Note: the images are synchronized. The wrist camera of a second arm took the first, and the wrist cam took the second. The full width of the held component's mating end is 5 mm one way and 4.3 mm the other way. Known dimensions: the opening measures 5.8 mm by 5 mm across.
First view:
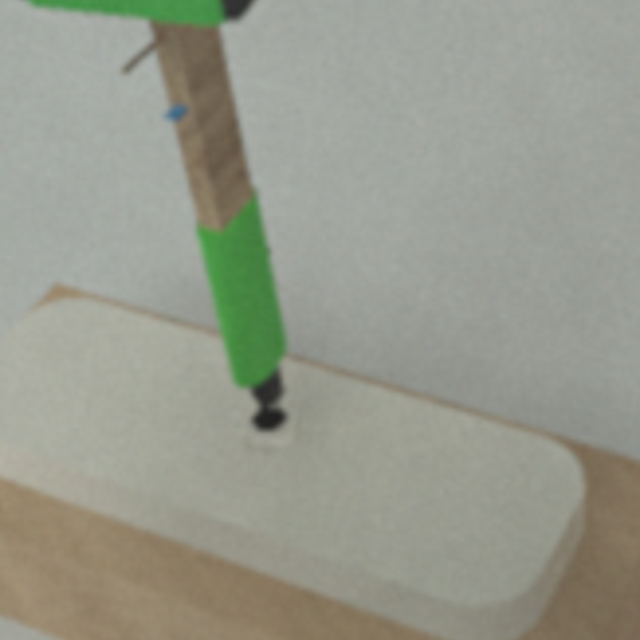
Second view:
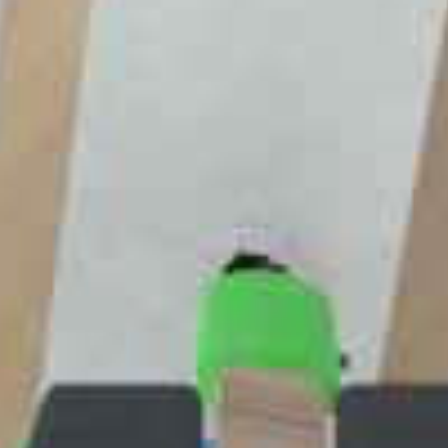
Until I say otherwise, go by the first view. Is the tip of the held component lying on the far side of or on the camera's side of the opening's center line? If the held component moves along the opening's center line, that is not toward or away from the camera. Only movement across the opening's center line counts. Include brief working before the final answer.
The first view: tip at [268, 395], opening at [269, 418]
The second view: tip at [268, 285], opening at [249, 280]
Let g be the gap along the axis, d the offset away from the first view's camera, and s the offset to the right in the first view
s ≈ 0.6 mm
In the first view it looks 3.4 mm out along the axis: 0.7 g + 0.71 d = 3.4
In the second view it looks 1.7 mm across the axis (right is positive): 0.86 d + 0.51 s = 1.7
Solving: g = 3.2 mm, d = 1.6 mm
Final answer: far side
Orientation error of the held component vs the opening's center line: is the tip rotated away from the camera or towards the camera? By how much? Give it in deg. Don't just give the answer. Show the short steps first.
If it were straight, the held component would be seen about 45° from end-on
It's seen about 45° from end-on
Its tail end leans 45 - 45 = 0°
Final answer: 0 degrees
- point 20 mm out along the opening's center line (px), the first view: [246, 317]
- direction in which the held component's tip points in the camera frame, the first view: [0.06, 0.69, 0.72]
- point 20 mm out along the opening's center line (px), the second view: [248, 337]
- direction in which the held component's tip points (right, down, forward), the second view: [0.00, -0.36, 0.93]
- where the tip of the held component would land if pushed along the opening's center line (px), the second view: [268, 277]
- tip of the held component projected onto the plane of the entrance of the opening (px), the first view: [271, 410]
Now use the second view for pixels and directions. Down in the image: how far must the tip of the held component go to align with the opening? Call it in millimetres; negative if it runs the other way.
+0.3
